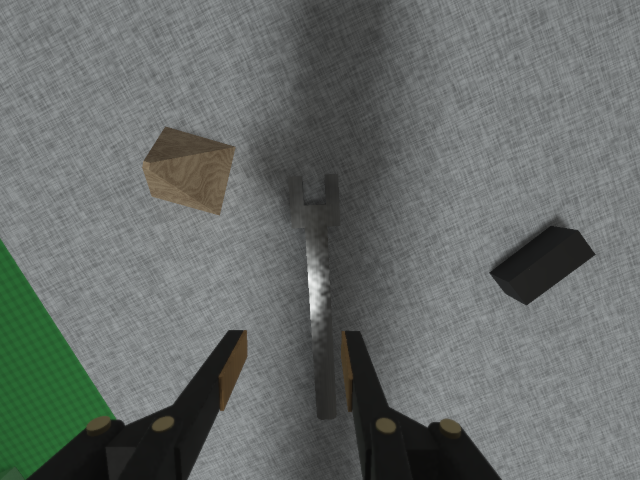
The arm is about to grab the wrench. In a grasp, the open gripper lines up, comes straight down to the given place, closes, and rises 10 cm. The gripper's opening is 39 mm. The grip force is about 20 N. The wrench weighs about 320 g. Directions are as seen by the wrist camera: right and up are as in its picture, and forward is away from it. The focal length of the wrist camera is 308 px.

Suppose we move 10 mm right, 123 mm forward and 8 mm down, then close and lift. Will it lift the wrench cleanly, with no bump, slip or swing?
Yes
